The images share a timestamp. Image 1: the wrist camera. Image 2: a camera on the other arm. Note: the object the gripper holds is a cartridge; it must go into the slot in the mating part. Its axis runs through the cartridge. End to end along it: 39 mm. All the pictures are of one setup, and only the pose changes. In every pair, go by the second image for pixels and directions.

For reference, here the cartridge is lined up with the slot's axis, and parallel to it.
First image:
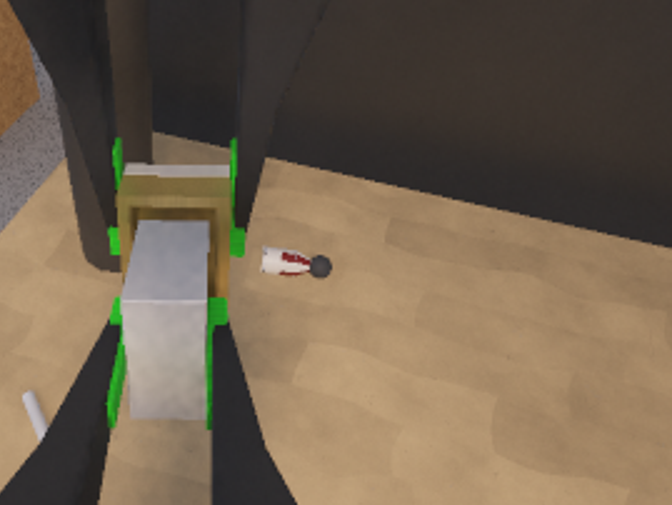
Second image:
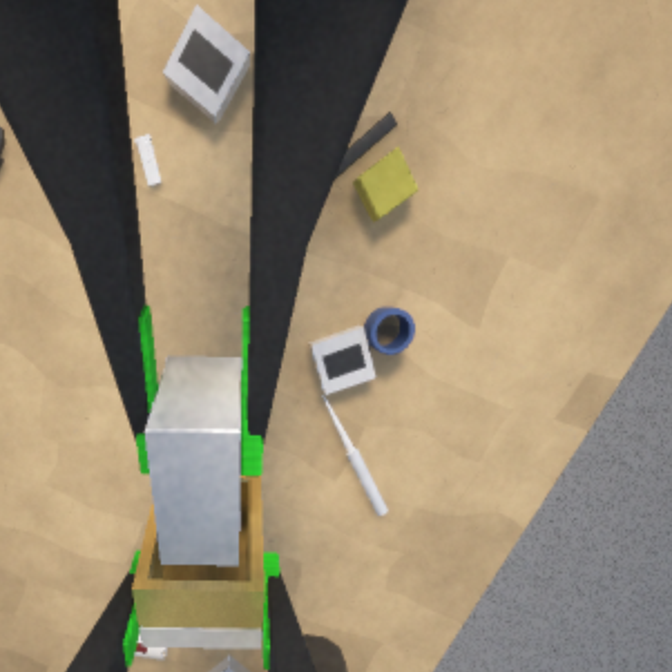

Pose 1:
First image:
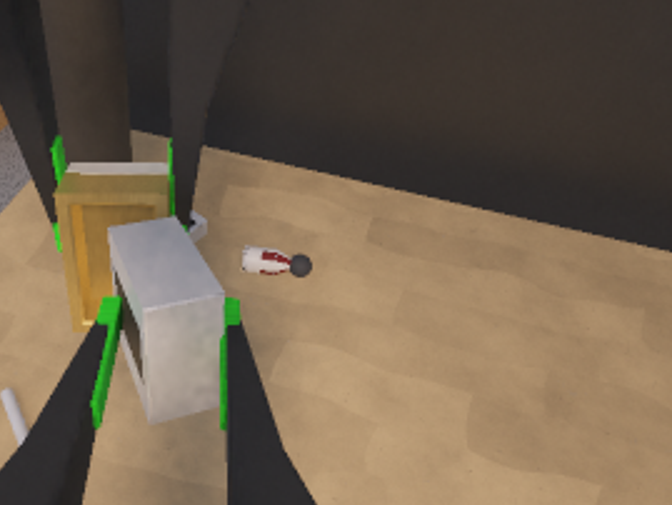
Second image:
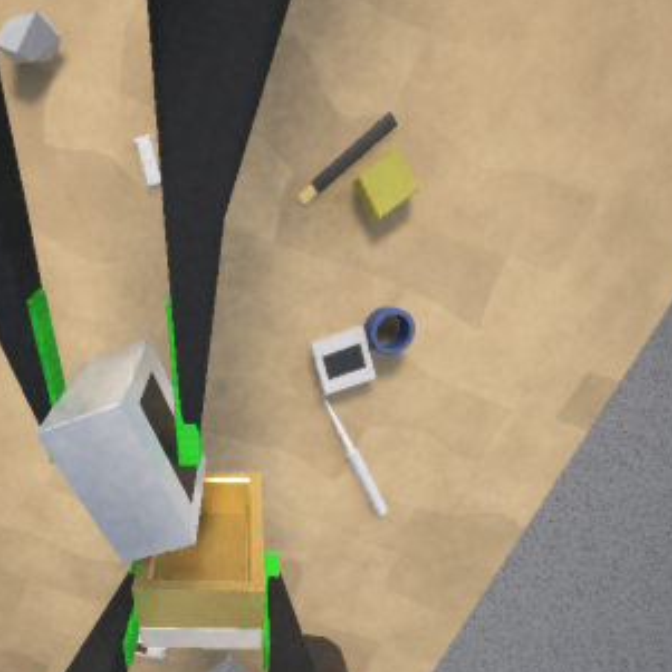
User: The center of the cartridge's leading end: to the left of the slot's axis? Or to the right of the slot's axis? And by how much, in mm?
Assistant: 9.5 mm left
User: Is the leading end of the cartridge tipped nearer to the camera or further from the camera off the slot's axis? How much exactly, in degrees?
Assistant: 5° nearer
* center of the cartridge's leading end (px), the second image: (169, 508)
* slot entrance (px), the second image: (204, 523)
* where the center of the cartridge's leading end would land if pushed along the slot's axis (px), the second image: (170, 525)
